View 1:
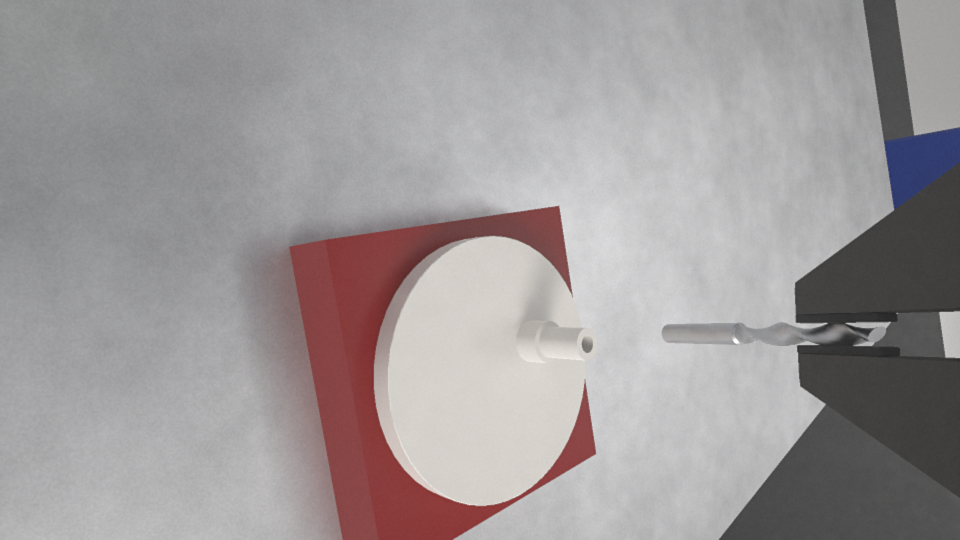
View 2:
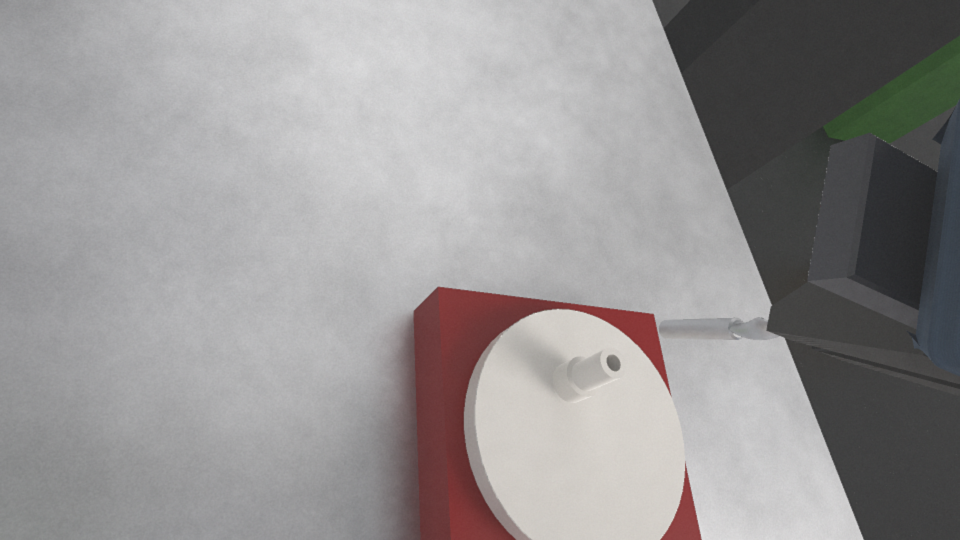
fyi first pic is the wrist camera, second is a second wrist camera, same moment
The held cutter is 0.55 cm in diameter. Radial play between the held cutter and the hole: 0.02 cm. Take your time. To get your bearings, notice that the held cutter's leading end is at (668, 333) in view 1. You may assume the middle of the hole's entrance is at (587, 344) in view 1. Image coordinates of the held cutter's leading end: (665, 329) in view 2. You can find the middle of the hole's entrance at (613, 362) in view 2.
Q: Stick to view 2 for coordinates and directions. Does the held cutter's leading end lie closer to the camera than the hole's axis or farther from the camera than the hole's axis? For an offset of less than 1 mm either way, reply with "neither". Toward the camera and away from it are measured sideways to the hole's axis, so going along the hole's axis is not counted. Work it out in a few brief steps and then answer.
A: View 2: leading end at (665, 329), hole at (613, 362)
View 1: leading end at (668, 333), hole at (587, 344)
Let g be the gap along the axis, d the offset away from view 2's camera, and s the offset downward in view 2
s ≈ -2.6 mm
In view 2 it looks 17.7 mm out along the axis: 0.68 g + 0.73 d + 0.01 s = 17.7
In view 1 it looks -4.3 mm across the axis (down is positive): 0.78 d + 0.62 s = -4.3
Solving: g = 29.8 mm, d = -3.4 mm
Final answer: Closer

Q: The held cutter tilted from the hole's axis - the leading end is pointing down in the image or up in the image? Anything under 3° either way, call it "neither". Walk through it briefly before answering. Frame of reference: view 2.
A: Leading end at (665, 329)
30 mm back along its center line: (744, 328)
If it were straight, that would be at (748, 289)
The difference has a component of 33.3 px down in the image
At about 4.17 px/mm, that's 33.3 / 4.17 = 8.0 mm
Its tail end leans asin(8.0 / 30) = 15° that way, so its leading end points up in the image
Final answer: Up

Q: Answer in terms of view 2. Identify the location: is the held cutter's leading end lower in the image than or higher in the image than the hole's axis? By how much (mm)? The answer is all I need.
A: Higher, 2.6 mm

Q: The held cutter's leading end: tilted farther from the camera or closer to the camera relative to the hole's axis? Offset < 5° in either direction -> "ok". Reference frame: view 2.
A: Farther

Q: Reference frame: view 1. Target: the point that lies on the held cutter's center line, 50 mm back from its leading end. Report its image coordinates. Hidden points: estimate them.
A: (819, 334)

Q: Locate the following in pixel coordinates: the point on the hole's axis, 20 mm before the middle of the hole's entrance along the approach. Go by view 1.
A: (639, 346)

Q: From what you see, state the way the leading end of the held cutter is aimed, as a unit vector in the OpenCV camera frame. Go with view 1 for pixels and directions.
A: [-0.35, 0.10, 0.93]

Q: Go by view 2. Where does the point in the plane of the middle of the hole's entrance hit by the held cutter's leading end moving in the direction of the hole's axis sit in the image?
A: (603, 358)

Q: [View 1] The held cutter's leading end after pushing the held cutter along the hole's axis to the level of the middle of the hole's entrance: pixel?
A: (587, 330)

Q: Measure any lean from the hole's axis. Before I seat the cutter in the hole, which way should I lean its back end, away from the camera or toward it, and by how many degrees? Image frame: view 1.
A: Away from the camera, by 20 degrees.

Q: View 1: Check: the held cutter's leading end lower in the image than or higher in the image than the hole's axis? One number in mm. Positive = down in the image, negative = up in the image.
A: -4.3

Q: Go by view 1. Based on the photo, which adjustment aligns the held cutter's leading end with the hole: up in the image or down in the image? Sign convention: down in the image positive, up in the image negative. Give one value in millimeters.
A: 4.3
